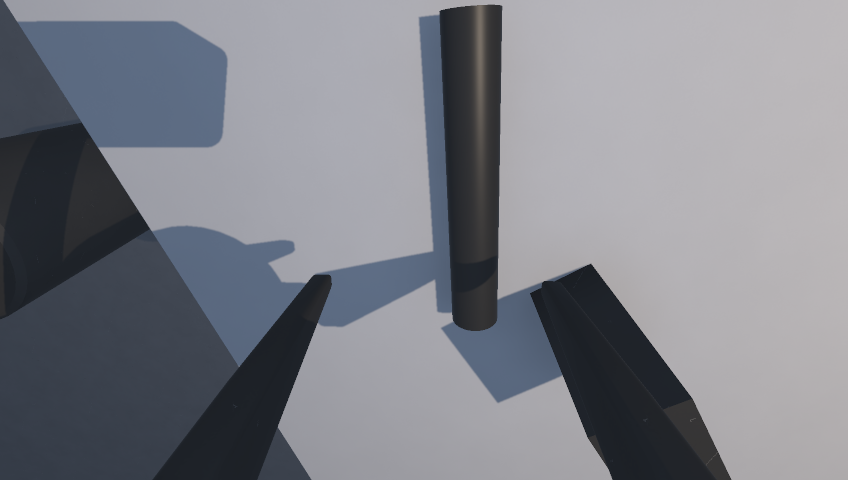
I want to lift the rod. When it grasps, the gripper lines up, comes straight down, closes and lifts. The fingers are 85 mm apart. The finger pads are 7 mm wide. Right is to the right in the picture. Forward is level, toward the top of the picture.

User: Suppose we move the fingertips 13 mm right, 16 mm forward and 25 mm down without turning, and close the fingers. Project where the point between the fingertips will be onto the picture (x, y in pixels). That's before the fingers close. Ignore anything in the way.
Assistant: [465, 224]

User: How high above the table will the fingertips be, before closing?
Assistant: 28 mm

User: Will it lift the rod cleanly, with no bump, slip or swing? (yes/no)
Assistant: no
